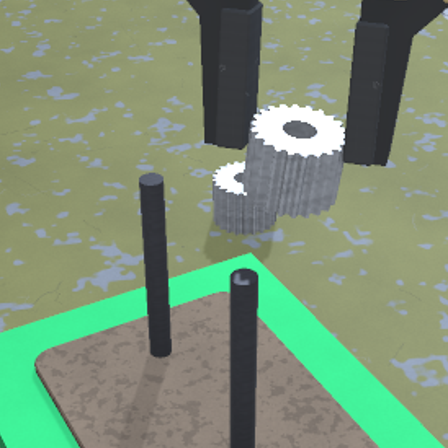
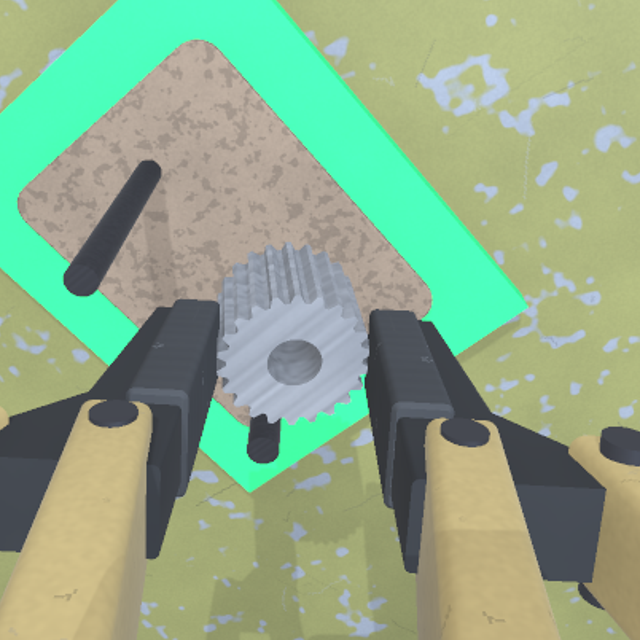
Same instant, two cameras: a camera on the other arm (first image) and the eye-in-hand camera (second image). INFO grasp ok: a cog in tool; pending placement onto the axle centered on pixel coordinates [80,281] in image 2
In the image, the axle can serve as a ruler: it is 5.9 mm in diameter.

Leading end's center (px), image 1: (289, 190)
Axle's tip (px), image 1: (151, 179)
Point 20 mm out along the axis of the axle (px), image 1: (146, 102)
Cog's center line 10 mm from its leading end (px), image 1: (295, 153)
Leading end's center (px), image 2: (285, 303)
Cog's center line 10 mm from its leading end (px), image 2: (291, 338)
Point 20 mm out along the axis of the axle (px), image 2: (38, 348)
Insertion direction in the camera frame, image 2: [0.02, -0.39, 0.92]
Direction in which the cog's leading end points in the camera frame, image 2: [-0.09, -0.41, 0.91]
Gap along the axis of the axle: 0.002 m
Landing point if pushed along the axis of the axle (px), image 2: (286, 295)
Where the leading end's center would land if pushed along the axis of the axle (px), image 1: (288, 199)

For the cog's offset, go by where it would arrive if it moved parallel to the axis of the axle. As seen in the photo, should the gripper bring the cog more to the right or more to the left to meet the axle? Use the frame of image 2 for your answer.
It should bring it more to the left.

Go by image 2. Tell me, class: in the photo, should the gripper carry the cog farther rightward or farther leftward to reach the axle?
It should carry it farther leftward.

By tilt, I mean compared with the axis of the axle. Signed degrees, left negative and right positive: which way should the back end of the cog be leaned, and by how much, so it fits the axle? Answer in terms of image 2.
-7°

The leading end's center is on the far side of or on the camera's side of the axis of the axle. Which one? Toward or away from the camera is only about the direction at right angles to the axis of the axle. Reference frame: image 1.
Camera's side
